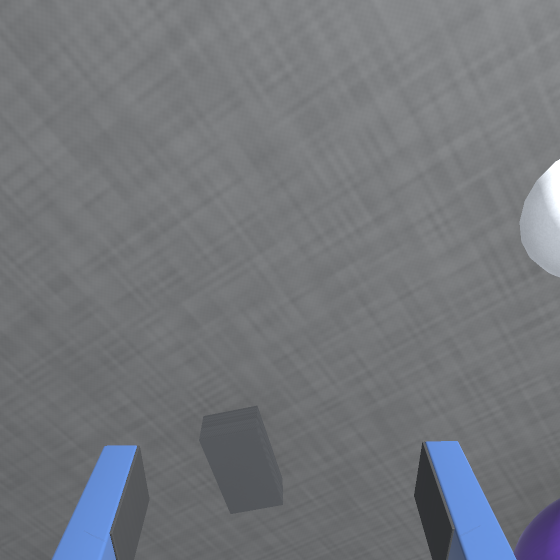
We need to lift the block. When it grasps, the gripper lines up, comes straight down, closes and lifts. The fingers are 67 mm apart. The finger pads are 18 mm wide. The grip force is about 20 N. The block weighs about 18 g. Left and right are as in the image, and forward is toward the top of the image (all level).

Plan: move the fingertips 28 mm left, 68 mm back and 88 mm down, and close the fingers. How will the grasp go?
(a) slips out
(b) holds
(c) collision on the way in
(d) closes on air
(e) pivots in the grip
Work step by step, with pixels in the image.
Open fingertips: (145, 427) and (292, 425)
Their height above the table: 7 mm
Way in: clear.
The fingers overlap it by 9 mm from their tips.
Width at the pads: 29 mm
Once gripped, the pads press on it about 10° from head-on.
Weight: about 18 g
Center of mass: (243, 461), 20 mm horizontally from the middle of where it's gripped
The pads can hold that.
Answer: b
